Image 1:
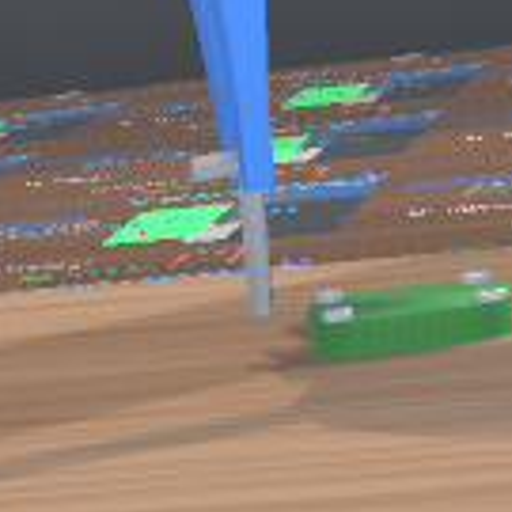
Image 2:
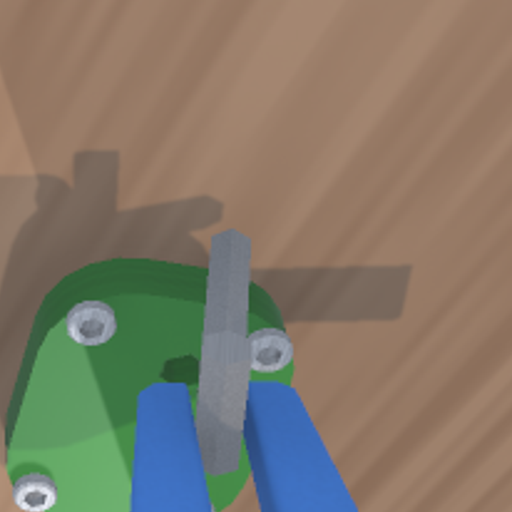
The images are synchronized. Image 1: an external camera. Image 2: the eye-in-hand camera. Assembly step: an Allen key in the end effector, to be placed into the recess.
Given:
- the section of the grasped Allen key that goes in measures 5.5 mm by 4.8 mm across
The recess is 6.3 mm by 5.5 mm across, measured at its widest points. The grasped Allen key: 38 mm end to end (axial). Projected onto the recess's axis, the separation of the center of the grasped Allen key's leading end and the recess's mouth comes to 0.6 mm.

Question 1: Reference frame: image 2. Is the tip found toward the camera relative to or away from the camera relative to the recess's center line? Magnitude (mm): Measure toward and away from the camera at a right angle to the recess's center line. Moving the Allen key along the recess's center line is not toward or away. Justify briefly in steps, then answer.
Image 2: tip at [230, 244], recess at [183, 374]
Image 1: tip at [262, 314], recess at [363, 303]
Let g be the gap along the axis, d the offset away from image 2's camera, and s the offset to the right in image 2
s ≈ 9.2 mm
In image 2 it looks -14.8 mm out along the axis: 0.68 g + 0.73 d - 0.03 s = -14.8
In image 1 it looks 0.1 mm out along the axis: 0.98 g + 0.09 d + 0.15 s = 0.1
Solving: g = 0.6 mm, d = -20.4 mm
=> 20.4 mm toward
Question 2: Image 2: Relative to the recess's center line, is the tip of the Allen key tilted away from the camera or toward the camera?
Away
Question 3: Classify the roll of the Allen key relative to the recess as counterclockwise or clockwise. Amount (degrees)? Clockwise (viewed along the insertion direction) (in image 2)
13° counterclockwise
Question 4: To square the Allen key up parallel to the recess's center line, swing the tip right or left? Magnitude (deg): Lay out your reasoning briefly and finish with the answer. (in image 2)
Tip at [230, 244]
30 mm back along its center line: [219, 404]
If it were straight, that would be at [272, 411]
The difference has a component of 50.4 px left
At about 9.57 px/mm, that's 50.4 / 9.57 = 5.3 mm
Its back end leans asin(5.3 / 30) = 10° that way, so its tip points right
=> 10° left
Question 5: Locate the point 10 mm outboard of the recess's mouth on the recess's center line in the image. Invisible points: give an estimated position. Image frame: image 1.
[358, 258]
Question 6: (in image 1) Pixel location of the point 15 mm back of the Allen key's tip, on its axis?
[256, 250]
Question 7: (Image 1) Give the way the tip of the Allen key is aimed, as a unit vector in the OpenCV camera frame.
[0.12, 0.90, 0.43]
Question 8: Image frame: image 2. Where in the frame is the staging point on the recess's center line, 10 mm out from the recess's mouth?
[193, 425]
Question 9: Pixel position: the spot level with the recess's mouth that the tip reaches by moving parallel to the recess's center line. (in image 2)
[229, 242]
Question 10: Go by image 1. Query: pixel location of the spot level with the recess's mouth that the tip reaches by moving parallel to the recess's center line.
[262, 317]
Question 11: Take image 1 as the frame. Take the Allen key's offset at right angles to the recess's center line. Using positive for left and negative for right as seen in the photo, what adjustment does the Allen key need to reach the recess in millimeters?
-22.3 mm
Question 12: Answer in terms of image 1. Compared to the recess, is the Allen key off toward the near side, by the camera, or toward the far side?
Toward the near side, 2.1 mm.
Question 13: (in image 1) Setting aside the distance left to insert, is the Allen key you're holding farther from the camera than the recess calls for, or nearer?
Nearer
